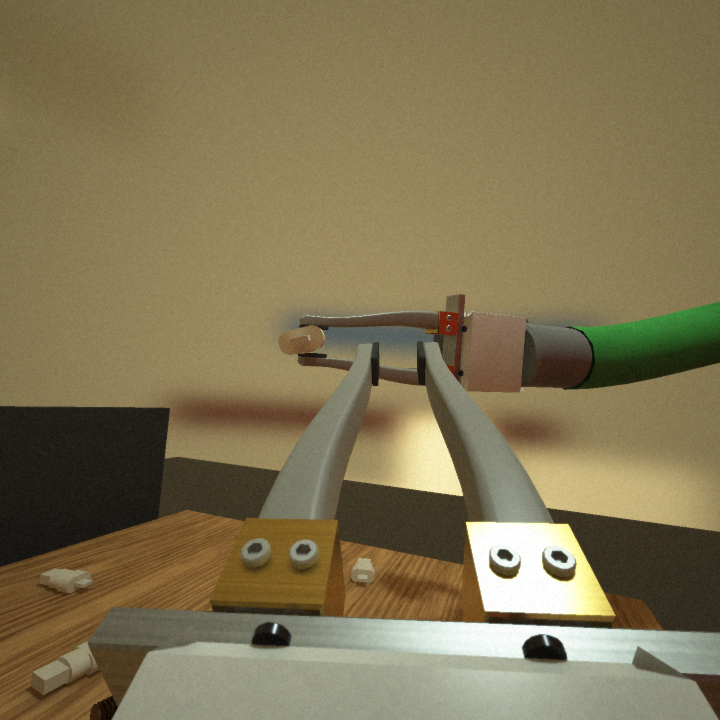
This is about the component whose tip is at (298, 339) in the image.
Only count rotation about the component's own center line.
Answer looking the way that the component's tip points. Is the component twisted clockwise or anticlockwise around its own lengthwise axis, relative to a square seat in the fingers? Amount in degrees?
17 degrees clockwise
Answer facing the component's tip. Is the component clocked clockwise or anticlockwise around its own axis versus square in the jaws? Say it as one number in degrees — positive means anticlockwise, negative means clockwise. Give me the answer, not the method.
17
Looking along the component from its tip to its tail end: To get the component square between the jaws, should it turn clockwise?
yes
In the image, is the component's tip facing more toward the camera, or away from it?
toward
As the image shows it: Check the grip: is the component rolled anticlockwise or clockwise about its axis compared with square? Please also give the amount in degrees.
17 degrees anticlockwise
